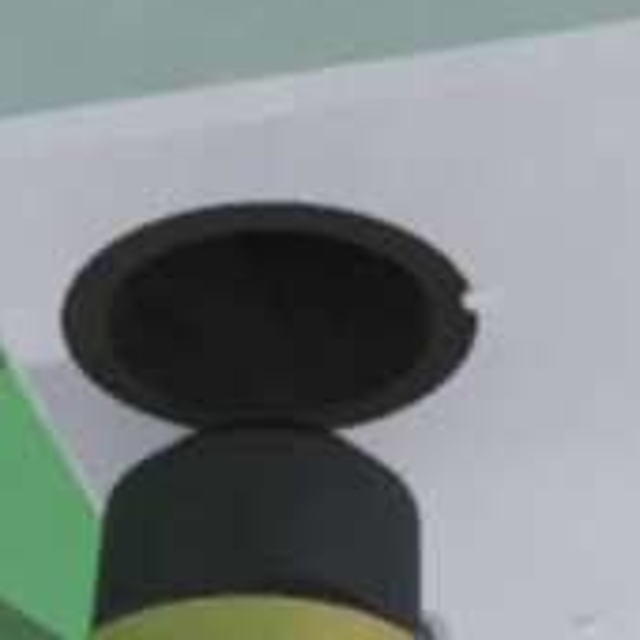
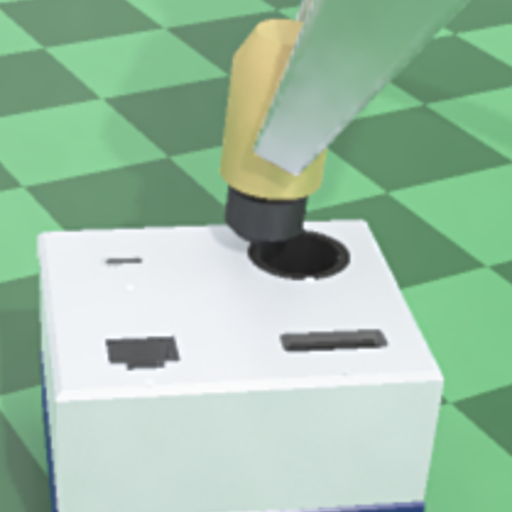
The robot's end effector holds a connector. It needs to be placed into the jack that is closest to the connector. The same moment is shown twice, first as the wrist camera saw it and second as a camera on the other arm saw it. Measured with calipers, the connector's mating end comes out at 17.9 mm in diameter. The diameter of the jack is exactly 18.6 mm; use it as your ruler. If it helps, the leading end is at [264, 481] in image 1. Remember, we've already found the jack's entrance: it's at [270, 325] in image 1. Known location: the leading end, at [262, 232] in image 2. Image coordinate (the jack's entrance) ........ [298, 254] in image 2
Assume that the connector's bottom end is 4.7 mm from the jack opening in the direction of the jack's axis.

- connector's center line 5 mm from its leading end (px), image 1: [260, 559]
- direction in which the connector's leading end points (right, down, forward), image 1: [-0.03, -0.63, 0.78]
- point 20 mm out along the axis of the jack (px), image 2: [306, 174]
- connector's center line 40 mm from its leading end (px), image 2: [286, 62]
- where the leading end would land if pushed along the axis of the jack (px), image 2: [260, 250]
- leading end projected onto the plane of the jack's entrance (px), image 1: [266, 408]
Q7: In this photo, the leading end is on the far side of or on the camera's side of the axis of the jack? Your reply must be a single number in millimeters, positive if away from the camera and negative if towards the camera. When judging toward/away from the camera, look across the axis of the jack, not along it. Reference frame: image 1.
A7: 9
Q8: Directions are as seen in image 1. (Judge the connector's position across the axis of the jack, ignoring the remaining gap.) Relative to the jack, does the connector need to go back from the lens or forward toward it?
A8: Forward toward the lens, 9 mm.
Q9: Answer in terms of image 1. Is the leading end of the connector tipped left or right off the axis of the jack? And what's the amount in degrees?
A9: right, 1 deg
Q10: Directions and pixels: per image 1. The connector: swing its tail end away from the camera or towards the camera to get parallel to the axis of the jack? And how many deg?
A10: away, 4 deg
